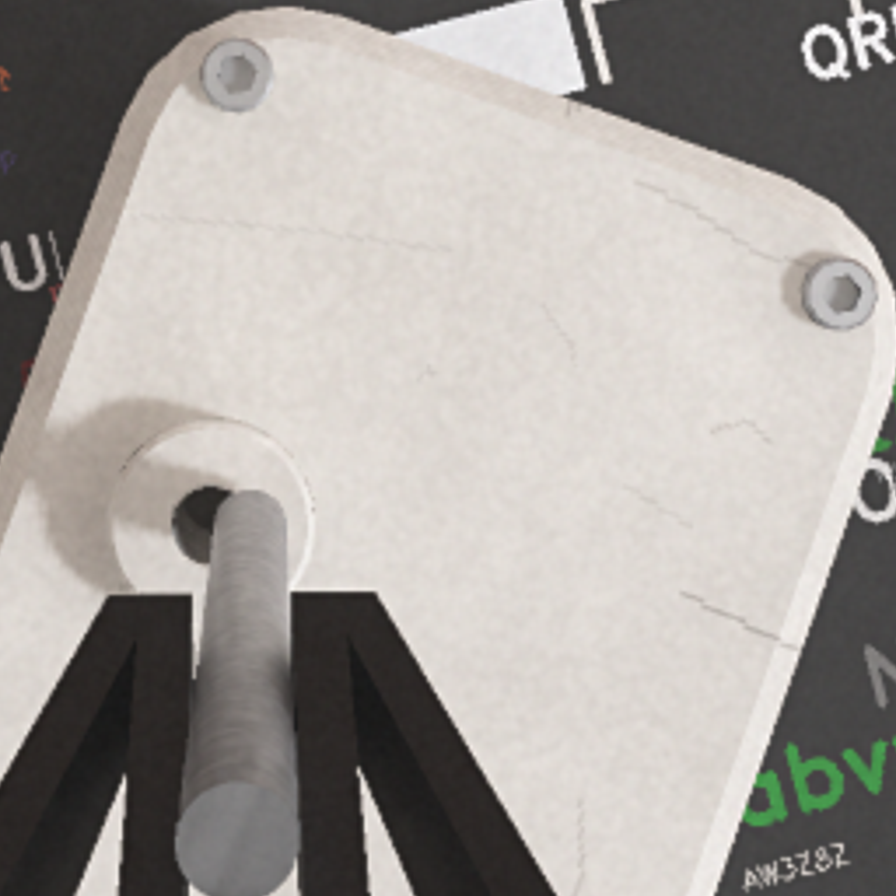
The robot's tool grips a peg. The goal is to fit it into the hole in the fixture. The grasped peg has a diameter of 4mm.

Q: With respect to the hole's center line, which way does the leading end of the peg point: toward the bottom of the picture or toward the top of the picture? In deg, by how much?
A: up, 4°
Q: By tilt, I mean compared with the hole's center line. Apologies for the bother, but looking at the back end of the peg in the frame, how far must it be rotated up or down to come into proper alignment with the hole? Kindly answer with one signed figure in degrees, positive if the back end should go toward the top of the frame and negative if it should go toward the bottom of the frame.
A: +4°
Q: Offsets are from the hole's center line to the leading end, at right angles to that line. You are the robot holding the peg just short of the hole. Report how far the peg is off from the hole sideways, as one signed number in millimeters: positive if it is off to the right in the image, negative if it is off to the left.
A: +2 mm
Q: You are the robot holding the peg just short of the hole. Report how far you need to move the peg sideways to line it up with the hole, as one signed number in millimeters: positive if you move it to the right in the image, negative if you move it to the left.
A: -2 mm
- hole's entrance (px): (210, 526)
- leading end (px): (250, 525)
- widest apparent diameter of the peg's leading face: 73 px
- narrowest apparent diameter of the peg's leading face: 71 px
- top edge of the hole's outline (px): (210, 487)
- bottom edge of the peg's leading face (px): (250, 561)
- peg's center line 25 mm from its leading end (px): (246, 621)
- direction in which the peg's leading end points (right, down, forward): [-0.04, -0.06, 1.00]
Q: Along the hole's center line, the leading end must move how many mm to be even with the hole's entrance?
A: Hard to tell from nearly end-on: about 0 to 15 mm. A side view would help.
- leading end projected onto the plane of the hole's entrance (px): (250, 521)
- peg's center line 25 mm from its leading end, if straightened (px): (244, 583)
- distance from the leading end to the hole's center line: 2 mm
